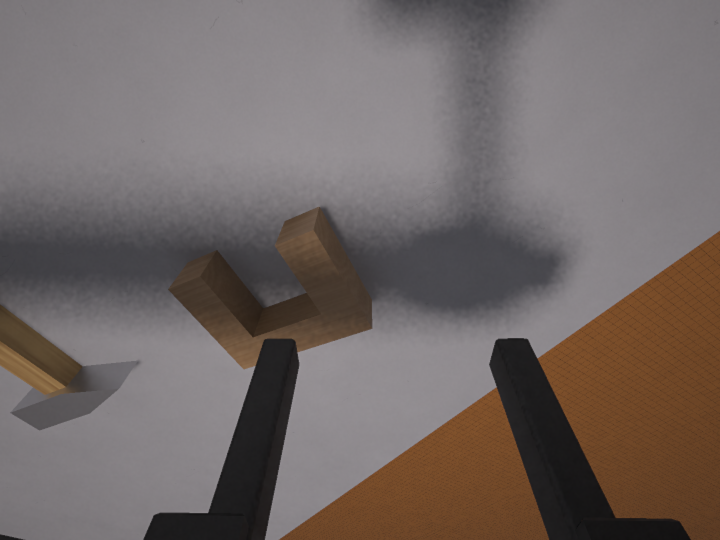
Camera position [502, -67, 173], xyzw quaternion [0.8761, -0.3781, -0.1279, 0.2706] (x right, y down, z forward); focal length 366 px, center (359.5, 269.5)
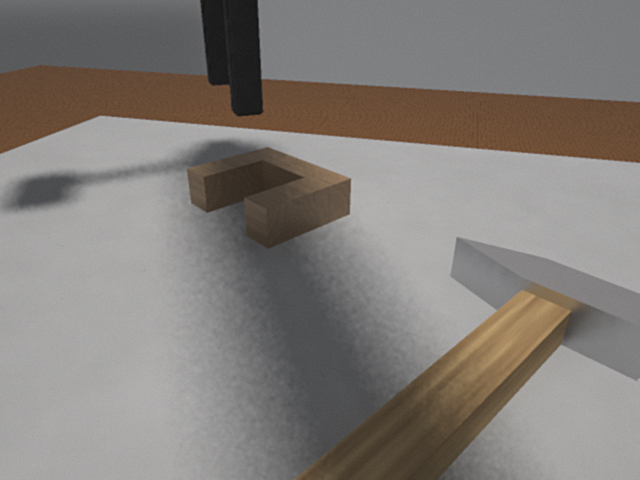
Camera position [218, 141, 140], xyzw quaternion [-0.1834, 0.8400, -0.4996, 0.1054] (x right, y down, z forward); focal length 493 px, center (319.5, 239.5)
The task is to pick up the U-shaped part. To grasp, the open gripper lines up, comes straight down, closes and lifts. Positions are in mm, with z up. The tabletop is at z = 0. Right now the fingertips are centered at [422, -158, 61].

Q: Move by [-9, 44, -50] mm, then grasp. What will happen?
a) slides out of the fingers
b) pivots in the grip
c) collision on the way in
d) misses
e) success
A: e

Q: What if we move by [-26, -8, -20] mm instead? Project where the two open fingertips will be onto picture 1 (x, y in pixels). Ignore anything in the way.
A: [286, 354] and [447, 354]

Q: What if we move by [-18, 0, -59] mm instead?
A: [294, 290] and [437, 289]

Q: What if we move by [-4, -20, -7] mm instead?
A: [329, 364] and [504, 364]

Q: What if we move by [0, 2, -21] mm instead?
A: [301, 315] and [476, 315]

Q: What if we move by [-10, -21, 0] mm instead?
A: [321, 382] and [500, 382]

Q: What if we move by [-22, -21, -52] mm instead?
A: [317, 320] and [457, 319]

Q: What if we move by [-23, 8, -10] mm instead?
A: [258, 351] and [434, 351]

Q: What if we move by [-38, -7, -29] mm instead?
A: [274, 351] and [426, 351]
